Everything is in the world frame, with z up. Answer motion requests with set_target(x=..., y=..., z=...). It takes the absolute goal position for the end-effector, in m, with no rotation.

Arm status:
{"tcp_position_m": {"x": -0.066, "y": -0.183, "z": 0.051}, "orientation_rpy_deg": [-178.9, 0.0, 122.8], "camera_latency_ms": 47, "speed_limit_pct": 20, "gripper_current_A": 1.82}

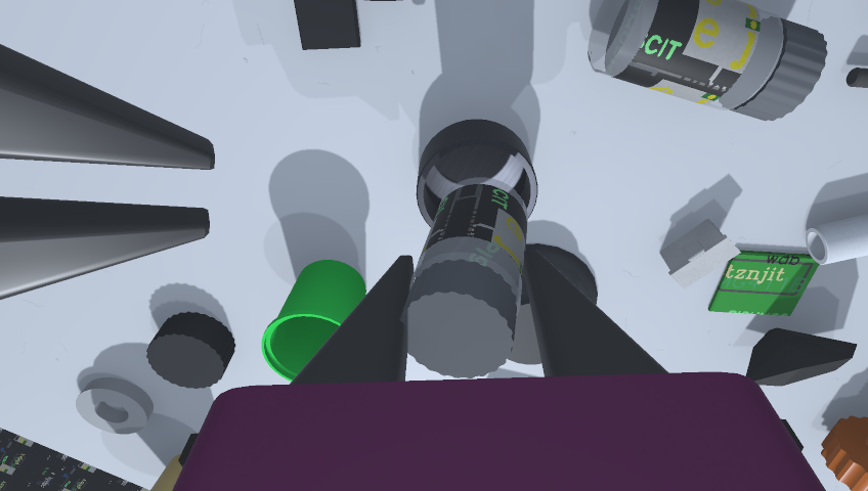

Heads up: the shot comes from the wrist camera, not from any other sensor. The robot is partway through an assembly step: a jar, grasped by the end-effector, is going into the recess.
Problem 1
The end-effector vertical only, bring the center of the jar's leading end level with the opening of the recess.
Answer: set_target(x=-0.066, y=-0.183, z=0.041)

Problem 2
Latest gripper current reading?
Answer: 1.82 A
